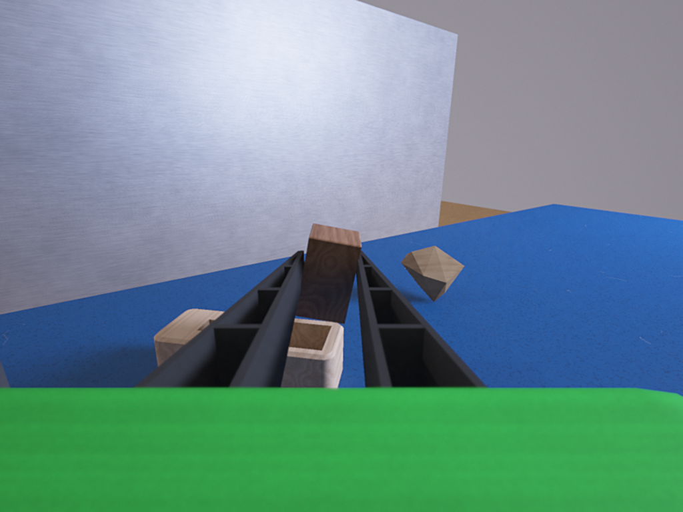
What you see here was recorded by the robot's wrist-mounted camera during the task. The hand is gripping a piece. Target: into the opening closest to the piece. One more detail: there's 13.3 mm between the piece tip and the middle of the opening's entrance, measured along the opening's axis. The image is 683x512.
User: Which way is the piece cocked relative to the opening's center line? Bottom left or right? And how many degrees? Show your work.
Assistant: Bottom at (321, 308)
30 mm back along its center line: (331, 256)
If it were straight, that would be at (321, 254)
The difference has a component of 9.8 px right
At about 2.01 px/mm, that's 9.8 / 2.01 = 4.9 mm
Its rear end leans asin(4.9 / 30) = 9° that way, so its bottom points left
So: left, 9°
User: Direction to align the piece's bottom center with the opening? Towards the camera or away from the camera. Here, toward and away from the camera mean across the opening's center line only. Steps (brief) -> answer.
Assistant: Bottom at (321, 308), opening at (303, 335)
Gap along the axis ≈ 13.3 mm
Pushed straight in, it lands at (321, 331)
Its miss has a component of 3.2 px away from the camera
Scale that way ≈ 0.95 px/mm
Offset = 3.2 / 0.95 = 3.4 mm
So: towards
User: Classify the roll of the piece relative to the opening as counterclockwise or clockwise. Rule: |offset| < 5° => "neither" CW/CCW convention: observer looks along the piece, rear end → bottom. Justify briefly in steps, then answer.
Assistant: Across its bottom, its midline runs from (299, 305) to (343, 312)
Matched to the opening, that would run from (300, 303) to (343, 314)
So it's rolled about 10° counterclockwise
So: counterclockwise
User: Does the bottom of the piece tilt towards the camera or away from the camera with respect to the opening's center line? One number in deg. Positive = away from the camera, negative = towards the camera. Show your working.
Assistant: Bottom at (321, 308)
30 mm back along its center line: (331, 256)
If it were straight, that would be at (321, 254)
The difference has a component of 1.1 px towards the camera
At about 0.6 px/mm, that's 1.1 / 0.6 = 1.8 mm
Its rear end leans asin(1.8 / 30) = 3° that way, so its bottom points away from the camera
So: 3
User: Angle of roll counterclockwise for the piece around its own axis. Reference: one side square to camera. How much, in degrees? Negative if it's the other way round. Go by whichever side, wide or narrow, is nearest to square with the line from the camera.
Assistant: 2
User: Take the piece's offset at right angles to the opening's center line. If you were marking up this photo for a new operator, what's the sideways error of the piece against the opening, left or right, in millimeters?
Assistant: Right, 9.5 mm
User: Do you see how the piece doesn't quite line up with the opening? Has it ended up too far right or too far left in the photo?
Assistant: It's ended up too far right.
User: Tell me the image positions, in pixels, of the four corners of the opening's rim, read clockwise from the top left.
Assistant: (287, 321), (331, 325), (322, 350), (271, 345)
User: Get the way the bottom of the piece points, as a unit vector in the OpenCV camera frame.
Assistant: [-0.19, 0.92, 0.34]
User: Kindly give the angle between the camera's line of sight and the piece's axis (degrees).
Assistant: 61°
